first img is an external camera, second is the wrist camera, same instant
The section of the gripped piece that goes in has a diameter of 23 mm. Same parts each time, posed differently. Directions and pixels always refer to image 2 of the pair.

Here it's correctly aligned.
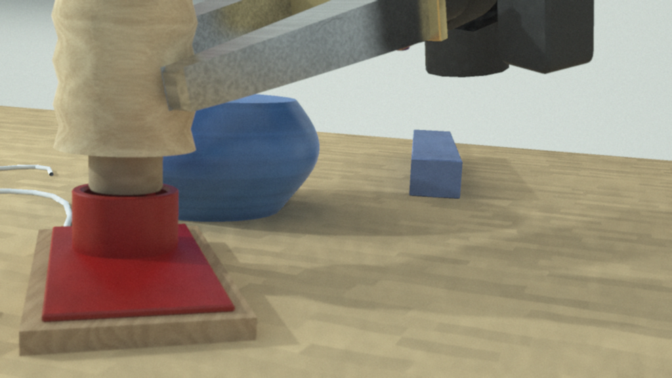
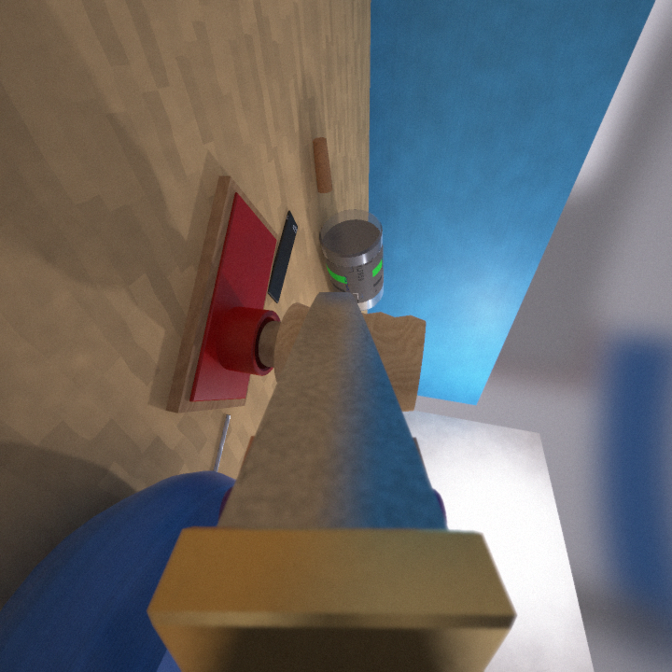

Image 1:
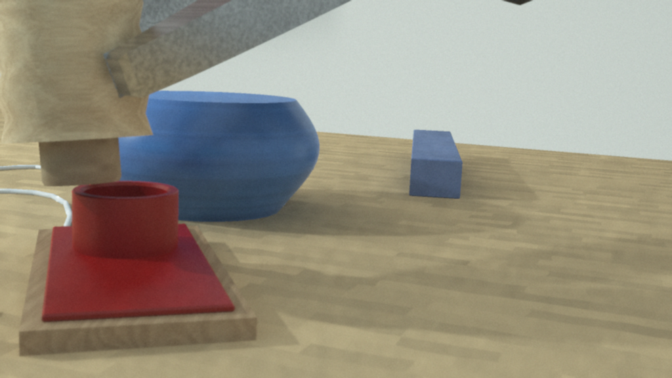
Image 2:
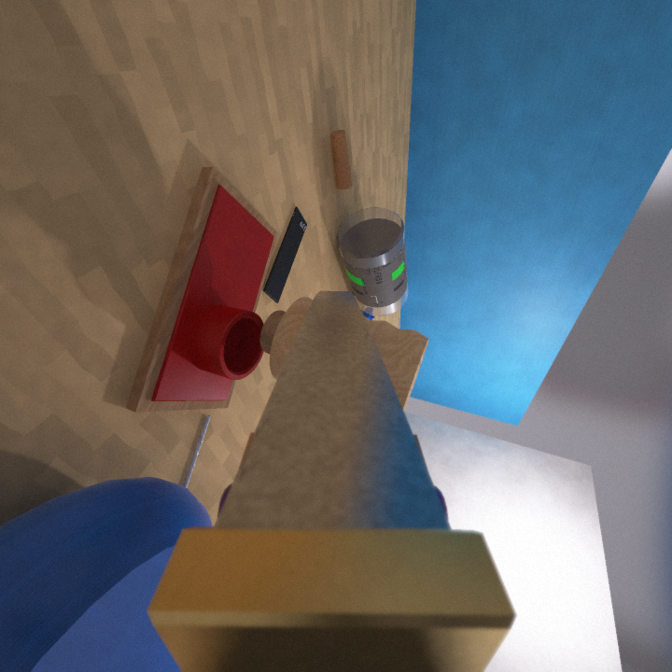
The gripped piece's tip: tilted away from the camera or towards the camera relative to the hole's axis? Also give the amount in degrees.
towards, 3.8°

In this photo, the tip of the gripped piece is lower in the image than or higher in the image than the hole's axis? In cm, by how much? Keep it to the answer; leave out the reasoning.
higher, 1.02 cm

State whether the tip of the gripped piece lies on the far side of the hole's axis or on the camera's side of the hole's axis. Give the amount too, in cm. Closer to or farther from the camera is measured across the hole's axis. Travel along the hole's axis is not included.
far side, 1.38 cm

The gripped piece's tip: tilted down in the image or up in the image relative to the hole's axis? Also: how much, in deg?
up, 6.2°
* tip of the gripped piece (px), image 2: x=273, y=331
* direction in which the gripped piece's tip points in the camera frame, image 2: [-0.90, -0.31, 0.31]

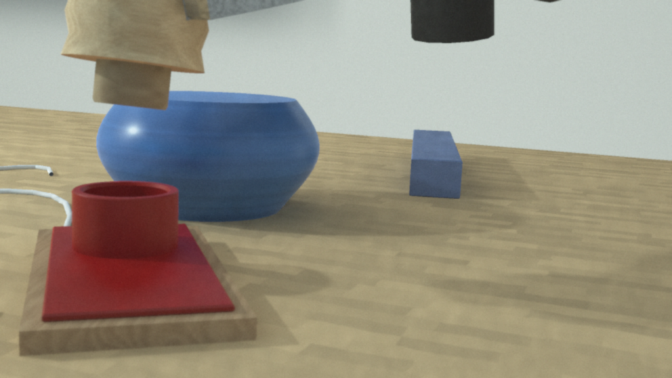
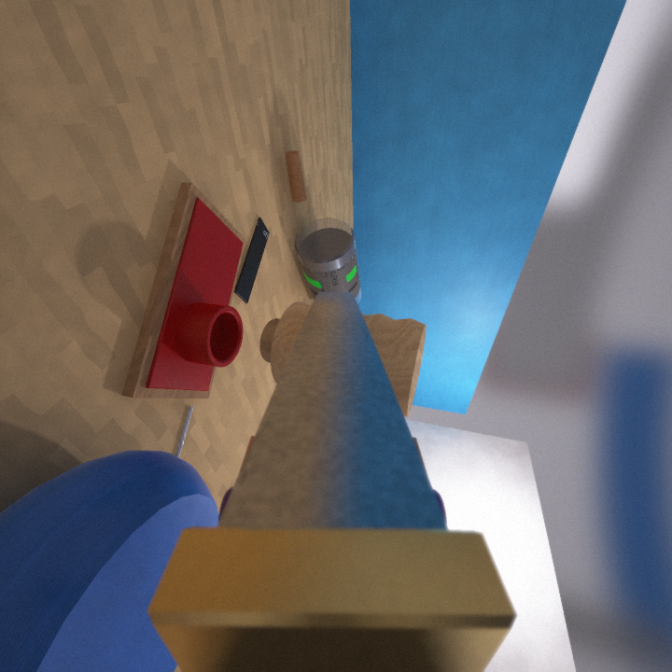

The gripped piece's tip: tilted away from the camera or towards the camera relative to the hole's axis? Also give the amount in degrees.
away, 6.0°

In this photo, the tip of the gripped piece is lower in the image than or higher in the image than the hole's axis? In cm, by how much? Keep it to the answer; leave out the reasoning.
higher, 0.17 cm

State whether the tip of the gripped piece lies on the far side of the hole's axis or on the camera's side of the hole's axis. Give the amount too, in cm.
camera's side, 0.09 cm

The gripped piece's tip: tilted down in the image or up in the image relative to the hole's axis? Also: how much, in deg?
up, 3.2°
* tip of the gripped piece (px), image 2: x=272, y=340
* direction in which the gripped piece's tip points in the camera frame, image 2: [-0.93, -0.18, 0.33]

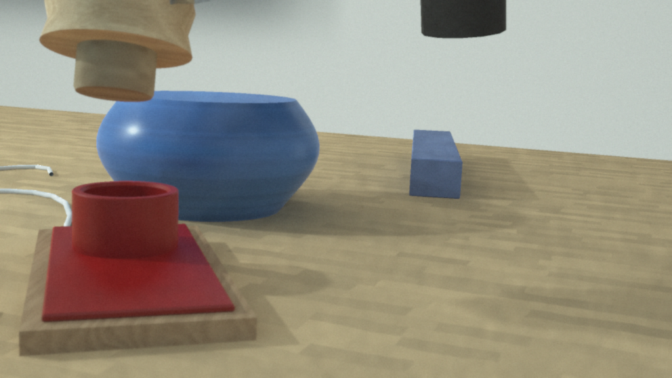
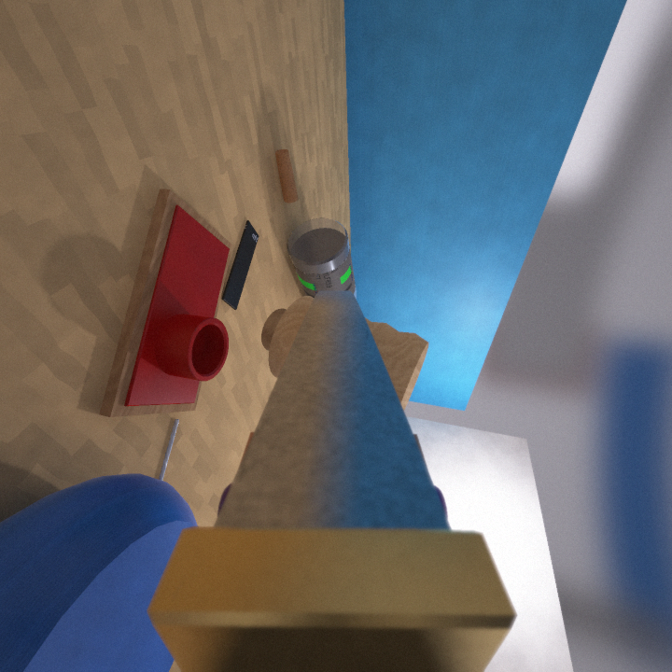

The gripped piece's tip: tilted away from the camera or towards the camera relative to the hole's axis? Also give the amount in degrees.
away, 6.7°

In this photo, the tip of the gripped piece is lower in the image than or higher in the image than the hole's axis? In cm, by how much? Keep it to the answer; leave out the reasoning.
higher, 1.54 cm

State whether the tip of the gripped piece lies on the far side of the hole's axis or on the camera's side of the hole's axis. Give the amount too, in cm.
far side, 0.59 cm

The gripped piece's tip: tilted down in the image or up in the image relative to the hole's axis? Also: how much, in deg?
up, 13.4°
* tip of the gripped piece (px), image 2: x=275, y=329
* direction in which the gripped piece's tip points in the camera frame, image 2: [-0.87, -0.35, 0.34]
